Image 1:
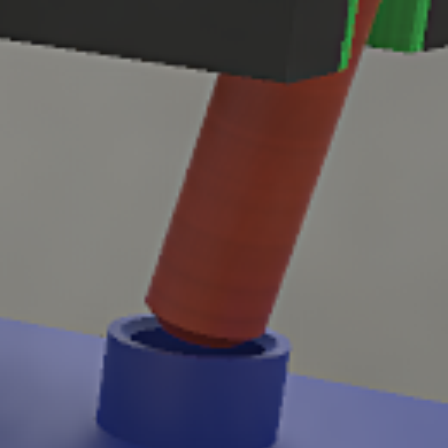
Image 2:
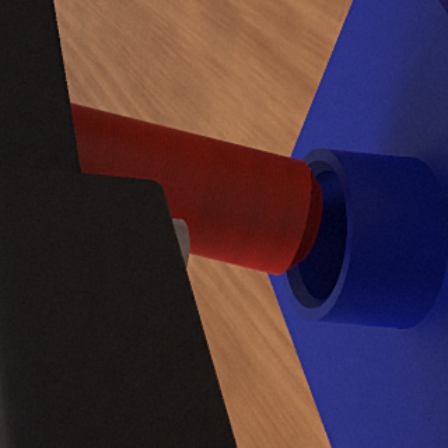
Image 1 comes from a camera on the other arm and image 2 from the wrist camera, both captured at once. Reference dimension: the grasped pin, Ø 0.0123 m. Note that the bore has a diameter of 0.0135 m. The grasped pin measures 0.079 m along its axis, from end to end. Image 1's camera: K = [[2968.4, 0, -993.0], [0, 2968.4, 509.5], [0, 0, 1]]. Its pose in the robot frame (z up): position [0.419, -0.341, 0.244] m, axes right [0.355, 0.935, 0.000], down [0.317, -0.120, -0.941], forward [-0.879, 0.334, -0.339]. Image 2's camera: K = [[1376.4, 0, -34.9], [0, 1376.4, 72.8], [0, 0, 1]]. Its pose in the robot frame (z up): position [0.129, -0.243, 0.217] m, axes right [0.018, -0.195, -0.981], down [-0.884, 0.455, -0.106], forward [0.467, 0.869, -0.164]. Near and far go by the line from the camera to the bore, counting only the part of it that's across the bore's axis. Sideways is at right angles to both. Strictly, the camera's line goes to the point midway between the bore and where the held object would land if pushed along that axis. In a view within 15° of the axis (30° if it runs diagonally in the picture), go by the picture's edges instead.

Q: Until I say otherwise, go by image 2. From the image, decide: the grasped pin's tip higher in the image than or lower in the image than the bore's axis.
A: higher
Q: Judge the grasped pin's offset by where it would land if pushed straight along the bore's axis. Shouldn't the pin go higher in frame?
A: No
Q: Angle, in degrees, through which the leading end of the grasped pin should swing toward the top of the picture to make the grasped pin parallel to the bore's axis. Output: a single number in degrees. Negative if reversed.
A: +8
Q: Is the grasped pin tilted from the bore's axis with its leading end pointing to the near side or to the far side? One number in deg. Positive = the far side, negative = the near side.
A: -7
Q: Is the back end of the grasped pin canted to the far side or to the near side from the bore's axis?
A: far side
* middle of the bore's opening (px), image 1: (198, 336)
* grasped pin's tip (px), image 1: (199, 330)
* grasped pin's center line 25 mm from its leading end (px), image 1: (274, 108)
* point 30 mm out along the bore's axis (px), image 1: (238, 54)
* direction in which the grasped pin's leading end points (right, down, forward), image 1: [-0.11, 0.87, 0.48]
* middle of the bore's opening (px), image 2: (313, 234)
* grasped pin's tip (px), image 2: (307, 222)
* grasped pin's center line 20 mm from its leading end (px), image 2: (123, 176)
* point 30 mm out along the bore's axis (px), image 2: (36, 208)
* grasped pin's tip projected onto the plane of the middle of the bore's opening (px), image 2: (316, 223)
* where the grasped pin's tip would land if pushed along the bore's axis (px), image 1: (198, 339)
